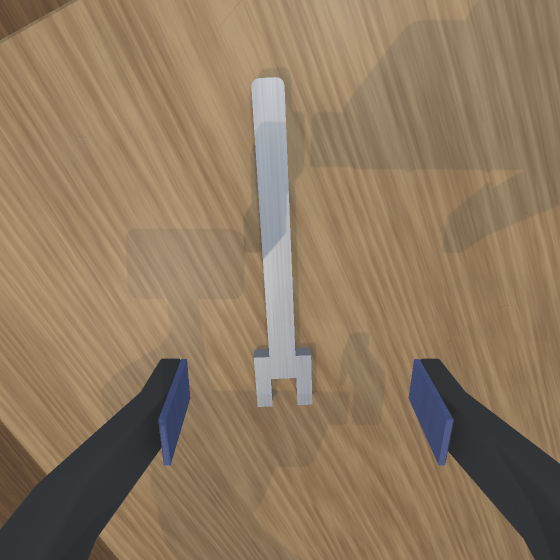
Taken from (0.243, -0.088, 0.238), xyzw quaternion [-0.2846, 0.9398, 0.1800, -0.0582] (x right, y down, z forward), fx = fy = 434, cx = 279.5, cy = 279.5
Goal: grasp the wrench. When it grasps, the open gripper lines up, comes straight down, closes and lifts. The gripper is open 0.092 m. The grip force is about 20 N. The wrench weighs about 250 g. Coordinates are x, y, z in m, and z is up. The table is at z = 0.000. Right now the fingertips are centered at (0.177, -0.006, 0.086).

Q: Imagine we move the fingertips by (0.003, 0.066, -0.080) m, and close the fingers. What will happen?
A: A finger hits the wrench on the way in.

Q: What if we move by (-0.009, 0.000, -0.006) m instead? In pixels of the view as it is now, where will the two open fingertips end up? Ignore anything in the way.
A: (210, 380) and (423, 380)

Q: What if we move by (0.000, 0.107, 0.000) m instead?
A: (80, 533) and (269, 533)
